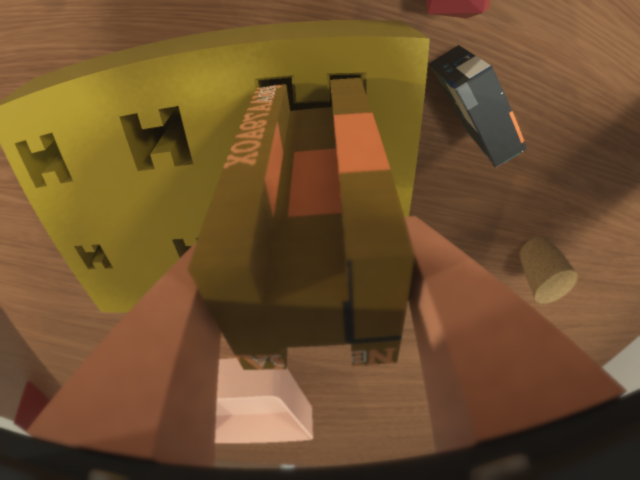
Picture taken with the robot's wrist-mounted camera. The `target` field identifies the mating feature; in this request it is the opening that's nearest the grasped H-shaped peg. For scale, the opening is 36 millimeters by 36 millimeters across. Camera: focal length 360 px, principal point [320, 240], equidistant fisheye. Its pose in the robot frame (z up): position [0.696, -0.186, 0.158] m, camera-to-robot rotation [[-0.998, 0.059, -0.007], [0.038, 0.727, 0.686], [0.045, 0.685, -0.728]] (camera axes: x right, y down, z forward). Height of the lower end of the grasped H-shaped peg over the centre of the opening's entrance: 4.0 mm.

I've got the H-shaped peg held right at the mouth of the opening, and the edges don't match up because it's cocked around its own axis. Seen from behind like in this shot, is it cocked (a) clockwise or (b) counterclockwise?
b

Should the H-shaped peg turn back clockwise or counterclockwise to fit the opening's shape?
clockwise

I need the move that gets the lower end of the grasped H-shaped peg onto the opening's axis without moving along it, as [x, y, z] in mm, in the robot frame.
[0.0, 0.5, 0.0]

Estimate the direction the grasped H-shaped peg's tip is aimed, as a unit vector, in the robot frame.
[-0.04, 0.00, -1.00]

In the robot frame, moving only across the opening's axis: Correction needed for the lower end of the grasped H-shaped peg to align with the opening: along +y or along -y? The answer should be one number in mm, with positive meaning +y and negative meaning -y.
0

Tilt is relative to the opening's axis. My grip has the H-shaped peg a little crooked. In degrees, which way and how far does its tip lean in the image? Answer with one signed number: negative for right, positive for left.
-2°

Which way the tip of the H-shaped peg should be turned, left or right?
It should be turned to the left.

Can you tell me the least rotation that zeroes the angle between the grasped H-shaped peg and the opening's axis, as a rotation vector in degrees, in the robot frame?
[0, -2, 0]

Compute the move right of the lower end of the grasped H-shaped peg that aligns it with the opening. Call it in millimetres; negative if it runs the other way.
0

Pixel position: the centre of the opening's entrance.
[313, 124]

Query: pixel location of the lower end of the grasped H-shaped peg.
[313, 127]

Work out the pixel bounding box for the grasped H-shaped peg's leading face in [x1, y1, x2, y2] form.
[258, 79, 363, 171]

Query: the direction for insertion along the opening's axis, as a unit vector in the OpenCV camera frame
[-0.04, -0.68, 0.73]

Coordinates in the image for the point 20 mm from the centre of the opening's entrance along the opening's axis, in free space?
[315, 150]

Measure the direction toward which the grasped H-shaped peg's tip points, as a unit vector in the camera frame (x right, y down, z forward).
[-0.01, -0.69, 0.73]

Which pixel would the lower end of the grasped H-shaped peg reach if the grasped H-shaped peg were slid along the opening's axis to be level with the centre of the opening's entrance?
[313, 123]

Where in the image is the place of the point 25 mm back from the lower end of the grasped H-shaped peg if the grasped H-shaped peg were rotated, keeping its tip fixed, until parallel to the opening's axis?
[315, 164]
